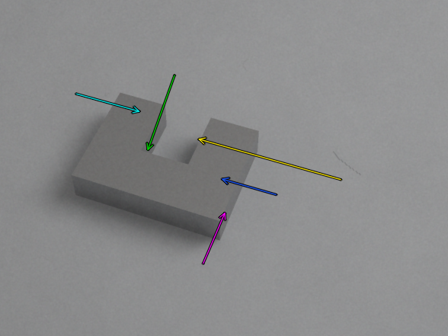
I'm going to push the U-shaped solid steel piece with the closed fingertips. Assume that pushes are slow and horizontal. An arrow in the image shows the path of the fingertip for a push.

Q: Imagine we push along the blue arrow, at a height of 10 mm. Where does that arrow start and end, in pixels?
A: From (276, 194) to (222, 179)

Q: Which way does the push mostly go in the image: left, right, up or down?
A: left

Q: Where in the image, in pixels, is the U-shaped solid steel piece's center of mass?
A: (165, 167)

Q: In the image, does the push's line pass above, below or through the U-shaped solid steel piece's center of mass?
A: Through it

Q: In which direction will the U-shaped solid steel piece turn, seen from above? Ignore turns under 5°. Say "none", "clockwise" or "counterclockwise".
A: none
